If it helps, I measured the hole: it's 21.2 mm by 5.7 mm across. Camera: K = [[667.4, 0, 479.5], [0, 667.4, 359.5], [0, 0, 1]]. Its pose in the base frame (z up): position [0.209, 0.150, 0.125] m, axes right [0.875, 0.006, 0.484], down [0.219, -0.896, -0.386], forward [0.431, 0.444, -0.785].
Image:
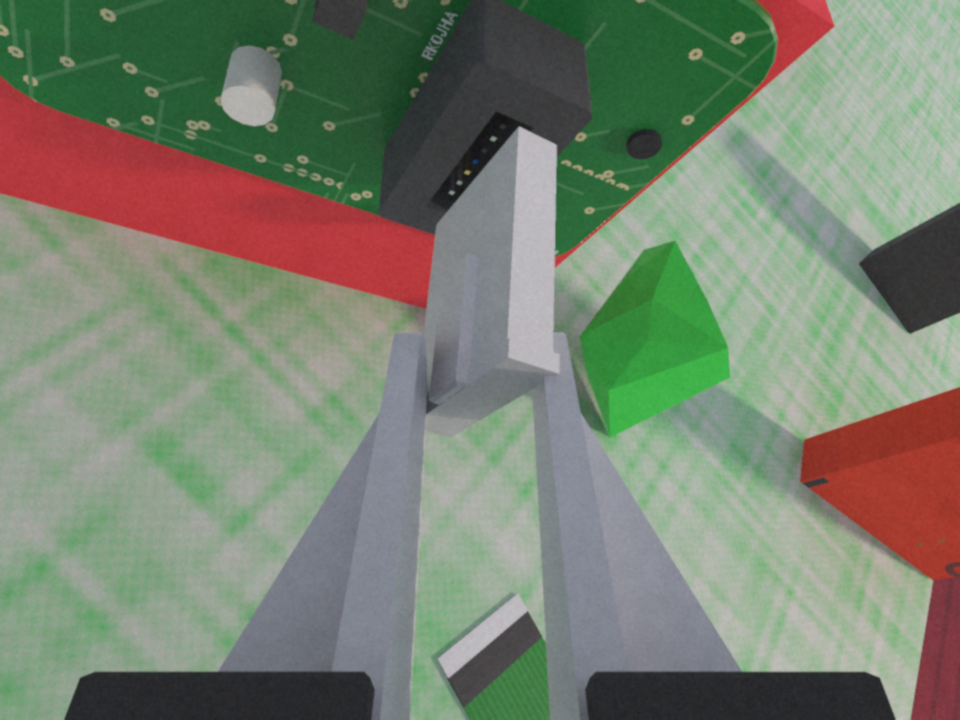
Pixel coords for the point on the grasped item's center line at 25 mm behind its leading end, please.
(477, 369)
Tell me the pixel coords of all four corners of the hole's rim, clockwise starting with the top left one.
(496, 111), (533, 127), (458, 217), (425, 206)
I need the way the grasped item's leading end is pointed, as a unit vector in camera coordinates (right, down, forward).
[0.06, -0.89, 0.45]
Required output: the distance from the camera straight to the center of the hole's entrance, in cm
9.7 cm
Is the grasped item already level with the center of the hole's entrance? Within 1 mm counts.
No
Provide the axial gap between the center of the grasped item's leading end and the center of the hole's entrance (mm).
10.1 mm
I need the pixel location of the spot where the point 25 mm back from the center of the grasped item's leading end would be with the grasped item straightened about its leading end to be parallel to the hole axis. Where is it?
(493, 370)
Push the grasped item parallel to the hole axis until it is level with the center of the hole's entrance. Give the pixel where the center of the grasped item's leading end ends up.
(490, 125)
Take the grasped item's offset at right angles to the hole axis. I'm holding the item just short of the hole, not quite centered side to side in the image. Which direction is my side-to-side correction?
Leftward.
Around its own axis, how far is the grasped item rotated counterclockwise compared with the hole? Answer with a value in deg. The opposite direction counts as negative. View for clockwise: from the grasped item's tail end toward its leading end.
0
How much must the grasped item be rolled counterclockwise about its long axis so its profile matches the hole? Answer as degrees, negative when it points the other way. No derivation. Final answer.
0
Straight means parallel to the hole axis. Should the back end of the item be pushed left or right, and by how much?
Right, 4°
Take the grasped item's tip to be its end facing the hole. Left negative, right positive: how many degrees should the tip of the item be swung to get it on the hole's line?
-4°
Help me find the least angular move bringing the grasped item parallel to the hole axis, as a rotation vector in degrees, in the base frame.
[-2, 0, 3]
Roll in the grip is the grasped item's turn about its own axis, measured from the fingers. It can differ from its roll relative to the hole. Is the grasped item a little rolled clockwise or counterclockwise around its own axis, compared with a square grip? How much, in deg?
Clockwise, 29 deg
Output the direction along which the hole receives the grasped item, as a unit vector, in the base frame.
[-0.01, 1.00, 0.00]
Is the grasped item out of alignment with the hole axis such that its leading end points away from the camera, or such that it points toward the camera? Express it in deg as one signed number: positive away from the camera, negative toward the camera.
0
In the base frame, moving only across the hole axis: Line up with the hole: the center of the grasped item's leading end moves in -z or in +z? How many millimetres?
-z, 8.2 mm
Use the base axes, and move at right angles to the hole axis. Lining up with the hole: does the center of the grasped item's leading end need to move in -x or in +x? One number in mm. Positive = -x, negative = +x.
-2.2
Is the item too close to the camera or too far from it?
Too close
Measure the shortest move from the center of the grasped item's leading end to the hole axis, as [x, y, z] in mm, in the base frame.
[2.2, 0.0, -8.2]
